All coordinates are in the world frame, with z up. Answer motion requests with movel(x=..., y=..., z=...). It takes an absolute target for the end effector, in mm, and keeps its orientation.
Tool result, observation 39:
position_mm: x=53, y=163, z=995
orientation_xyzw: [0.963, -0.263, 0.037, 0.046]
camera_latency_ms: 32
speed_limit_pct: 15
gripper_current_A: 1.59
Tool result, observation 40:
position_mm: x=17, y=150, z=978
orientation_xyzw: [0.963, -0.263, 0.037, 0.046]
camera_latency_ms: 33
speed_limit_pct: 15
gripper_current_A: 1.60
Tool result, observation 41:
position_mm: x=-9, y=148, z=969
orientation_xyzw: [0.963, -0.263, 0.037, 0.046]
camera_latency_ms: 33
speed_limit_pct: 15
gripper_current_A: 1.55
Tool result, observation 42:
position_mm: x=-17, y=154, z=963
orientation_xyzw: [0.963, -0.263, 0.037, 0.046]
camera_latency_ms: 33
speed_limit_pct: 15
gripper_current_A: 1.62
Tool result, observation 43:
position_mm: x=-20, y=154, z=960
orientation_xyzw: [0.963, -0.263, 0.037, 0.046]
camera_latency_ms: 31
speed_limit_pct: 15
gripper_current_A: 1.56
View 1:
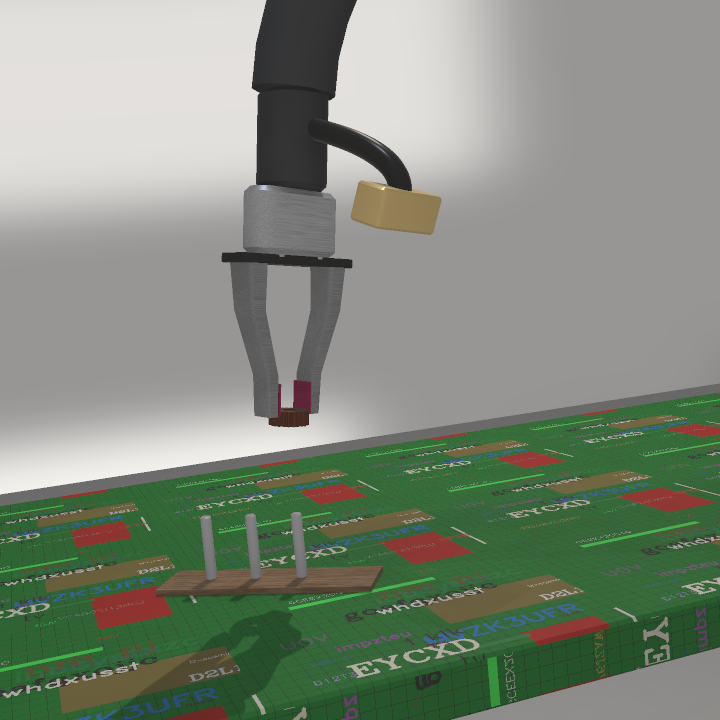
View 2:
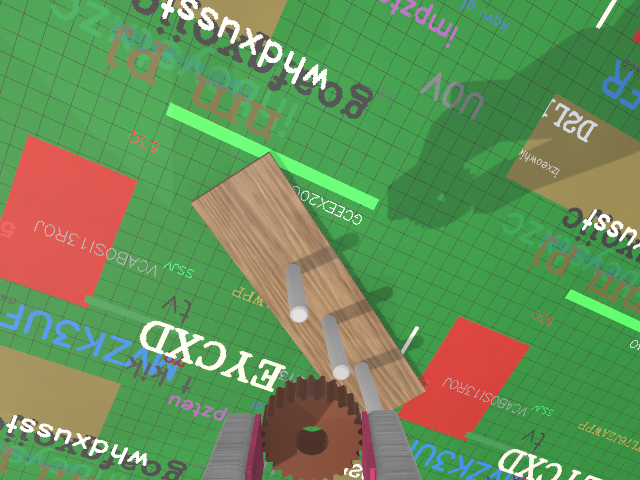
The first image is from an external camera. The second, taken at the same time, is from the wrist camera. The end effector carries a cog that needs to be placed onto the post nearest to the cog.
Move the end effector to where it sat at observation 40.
movel(x=17, y=150, z=978)
